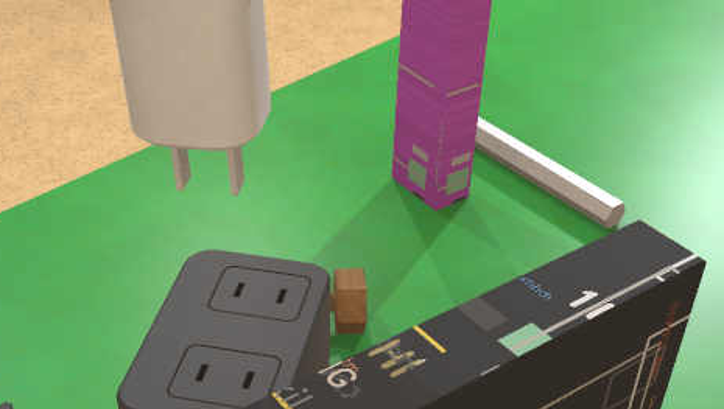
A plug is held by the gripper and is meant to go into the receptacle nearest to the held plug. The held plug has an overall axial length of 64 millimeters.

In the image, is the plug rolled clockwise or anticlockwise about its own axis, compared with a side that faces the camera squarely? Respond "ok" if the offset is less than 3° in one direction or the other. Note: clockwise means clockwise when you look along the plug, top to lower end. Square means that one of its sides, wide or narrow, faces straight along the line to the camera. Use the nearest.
Clockwise
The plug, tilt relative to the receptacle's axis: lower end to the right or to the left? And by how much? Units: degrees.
2° right
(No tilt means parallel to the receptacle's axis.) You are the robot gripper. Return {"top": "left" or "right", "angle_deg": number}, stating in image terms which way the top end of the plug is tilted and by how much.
{"top": "left", "angle_deg": 2}
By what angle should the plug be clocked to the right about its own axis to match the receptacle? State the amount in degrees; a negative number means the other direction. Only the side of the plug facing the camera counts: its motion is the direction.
-1
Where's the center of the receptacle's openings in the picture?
(225, 376)
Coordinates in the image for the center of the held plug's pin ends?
(211, 186)
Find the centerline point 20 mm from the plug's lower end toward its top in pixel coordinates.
(201, 107)
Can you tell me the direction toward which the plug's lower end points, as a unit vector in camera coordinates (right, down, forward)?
[0.01, 0.74, 0.67]
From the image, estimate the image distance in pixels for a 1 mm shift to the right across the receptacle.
3.8
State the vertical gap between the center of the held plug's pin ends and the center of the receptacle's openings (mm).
59.1
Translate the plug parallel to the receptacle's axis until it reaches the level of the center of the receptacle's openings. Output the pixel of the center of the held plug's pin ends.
(225, 376)
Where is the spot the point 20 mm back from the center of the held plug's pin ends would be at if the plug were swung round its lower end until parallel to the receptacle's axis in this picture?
(205, 107)
